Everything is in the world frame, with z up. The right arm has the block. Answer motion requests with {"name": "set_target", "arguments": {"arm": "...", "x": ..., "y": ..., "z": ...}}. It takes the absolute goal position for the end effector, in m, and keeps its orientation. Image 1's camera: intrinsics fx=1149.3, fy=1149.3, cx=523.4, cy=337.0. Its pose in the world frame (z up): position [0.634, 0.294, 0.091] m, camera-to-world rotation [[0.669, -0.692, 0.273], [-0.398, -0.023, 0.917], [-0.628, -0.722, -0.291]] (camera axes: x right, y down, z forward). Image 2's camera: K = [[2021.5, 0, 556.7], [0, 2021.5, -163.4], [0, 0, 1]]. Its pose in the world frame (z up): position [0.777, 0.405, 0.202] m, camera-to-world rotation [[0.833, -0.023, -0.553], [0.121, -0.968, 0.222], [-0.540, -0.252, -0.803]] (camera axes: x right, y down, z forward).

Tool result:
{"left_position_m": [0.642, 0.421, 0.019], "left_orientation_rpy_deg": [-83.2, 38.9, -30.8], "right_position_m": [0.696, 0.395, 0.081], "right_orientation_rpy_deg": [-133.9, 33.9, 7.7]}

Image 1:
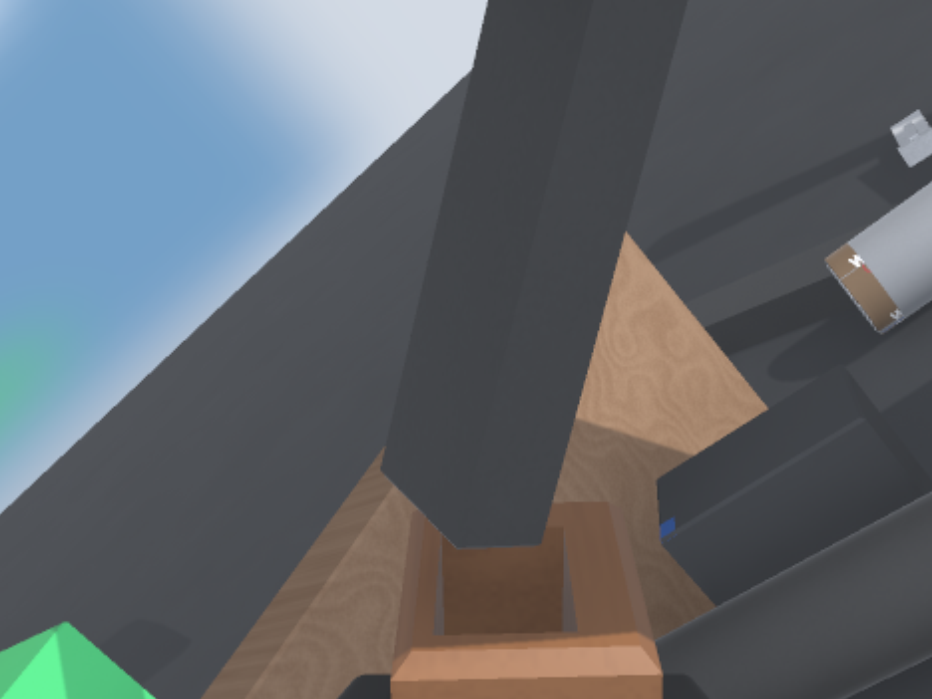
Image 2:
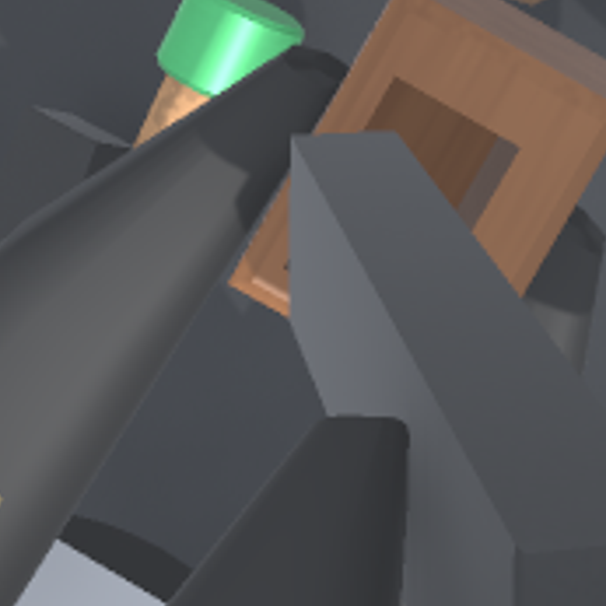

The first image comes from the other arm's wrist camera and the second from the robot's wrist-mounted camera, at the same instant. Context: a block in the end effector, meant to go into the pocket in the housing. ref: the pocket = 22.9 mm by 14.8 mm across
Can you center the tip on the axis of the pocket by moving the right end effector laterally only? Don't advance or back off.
{"name": "set_target", "arguments": {"arm": "right", "x": 0.700, "y": 0.395, "z": 0.078}}
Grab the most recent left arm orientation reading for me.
[-83.2, 38.9, -30.8]
